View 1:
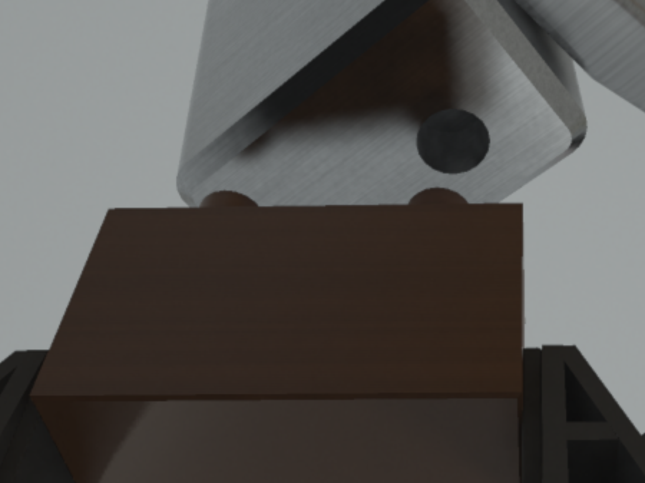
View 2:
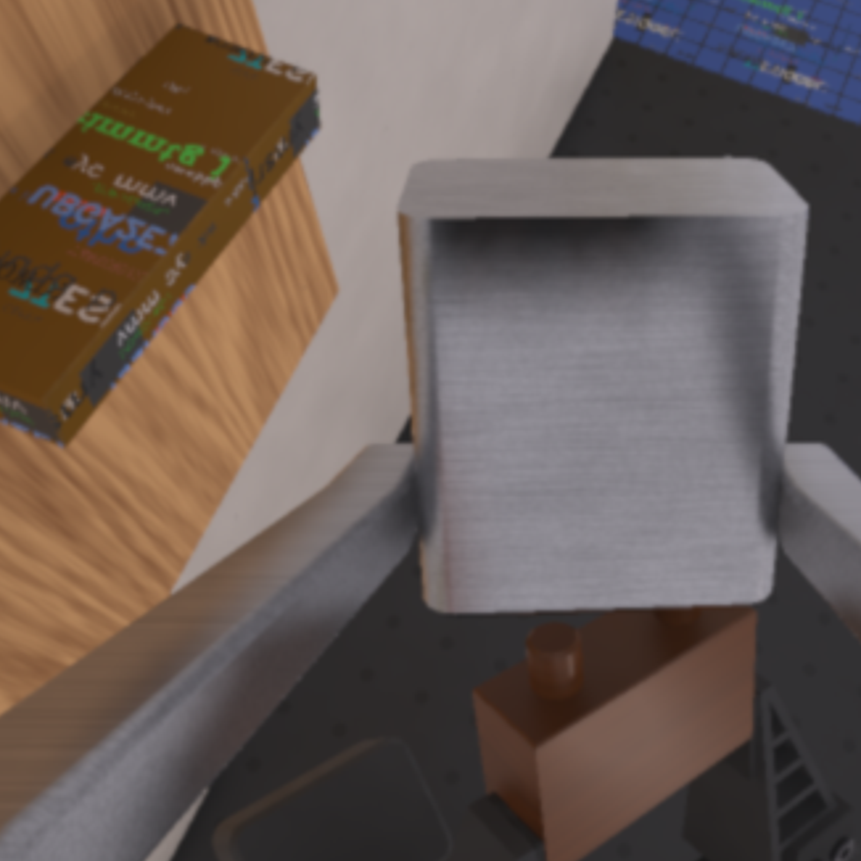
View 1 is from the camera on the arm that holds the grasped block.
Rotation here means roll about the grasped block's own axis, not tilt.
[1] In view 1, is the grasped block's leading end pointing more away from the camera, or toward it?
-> Away

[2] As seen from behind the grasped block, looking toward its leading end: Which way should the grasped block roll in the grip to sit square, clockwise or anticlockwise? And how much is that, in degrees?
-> 0 degrees
